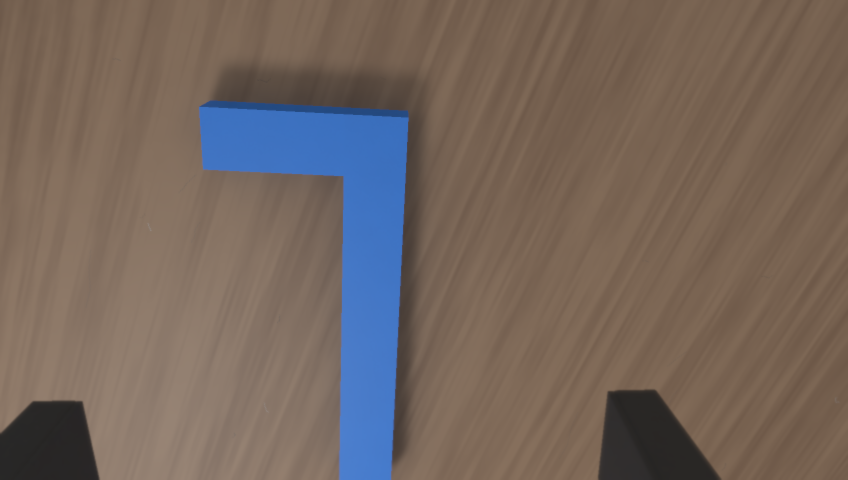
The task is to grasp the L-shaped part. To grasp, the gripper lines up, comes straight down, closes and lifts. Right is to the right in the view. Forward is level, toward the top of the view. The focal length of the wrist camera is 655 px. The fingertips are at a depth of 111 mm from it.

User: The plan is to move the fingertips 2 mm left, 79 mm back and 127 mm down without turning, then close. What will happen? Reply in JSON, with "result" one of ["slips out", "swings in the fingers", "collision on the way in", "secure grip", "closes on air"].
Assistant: {"result": "secure grip"}
